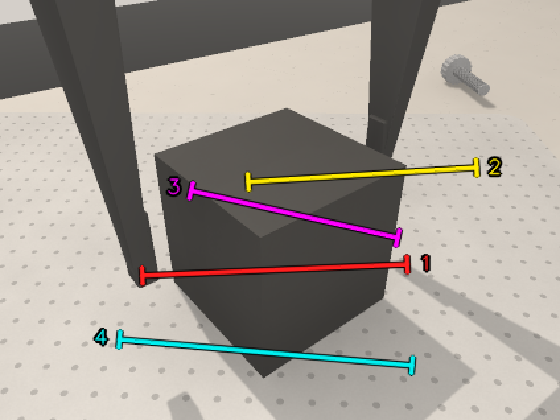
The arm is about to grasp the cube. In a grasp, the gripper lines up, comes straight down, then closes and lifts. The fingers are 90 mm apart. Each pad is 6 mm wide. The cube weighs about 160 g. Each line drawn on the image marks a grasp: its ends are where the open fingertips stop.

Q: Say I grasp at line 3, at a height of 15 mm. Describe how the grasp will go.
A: It slips out as the fingers close.
